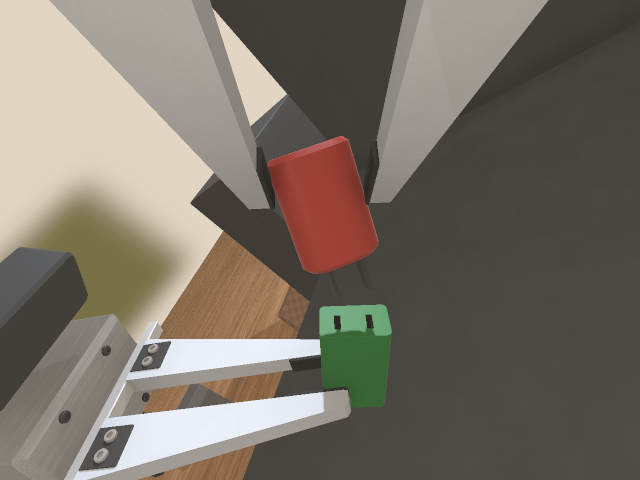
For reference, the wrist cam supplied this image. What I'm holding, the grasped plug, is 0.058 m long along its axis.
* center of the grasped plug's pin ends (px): x=353, y=293
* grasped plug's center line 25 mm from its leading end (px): x=334, y=235
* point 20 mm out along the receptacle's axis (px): x=353, y=283
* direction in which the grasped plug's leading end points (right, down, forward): [0.32, 0.91, 0.26]
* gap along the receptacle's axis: 10.6 mm
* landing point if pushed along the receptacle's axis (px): x=353, y=312
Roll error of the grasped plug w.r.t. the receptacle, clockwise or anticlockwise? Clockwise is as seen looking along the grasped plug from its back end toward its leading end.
anticlockwise
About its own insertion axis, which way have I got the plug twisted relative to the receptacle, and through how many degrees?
Counterclockwise, through 18 degrees.
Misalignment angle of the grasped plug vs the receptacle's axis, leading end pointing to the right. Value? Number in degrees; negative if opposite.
17
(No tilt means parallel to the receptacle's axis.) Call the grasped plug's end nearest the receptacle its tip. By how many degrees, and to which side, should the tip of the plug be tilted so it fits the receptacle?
17° to the left
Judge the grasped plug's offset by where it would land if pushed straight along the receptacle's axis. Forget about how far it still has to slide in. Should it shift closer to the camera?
Yes
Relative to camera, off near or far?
Far
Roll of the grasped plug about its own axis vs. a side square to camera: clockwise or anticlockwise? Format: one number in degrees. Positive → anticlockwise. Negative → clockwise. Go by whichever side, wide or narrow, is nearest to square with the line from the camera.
12
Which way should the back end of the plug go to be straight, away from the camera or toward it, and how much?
Toward the camera, 16 degrees.
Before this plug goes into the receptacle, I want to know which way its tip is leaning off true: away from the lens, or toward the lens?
Toward the lens
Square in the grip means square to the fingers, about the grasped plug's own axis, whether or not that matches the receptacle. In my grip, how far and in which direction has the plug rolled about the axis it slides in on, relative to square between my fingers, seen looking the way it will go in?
14° counterclockwise
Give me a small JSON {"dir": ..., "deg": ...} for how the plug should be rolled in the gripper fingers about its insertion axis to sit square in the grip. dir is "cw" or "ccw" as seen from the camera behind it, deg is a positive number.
{"dir": "cw", "deg": 14}
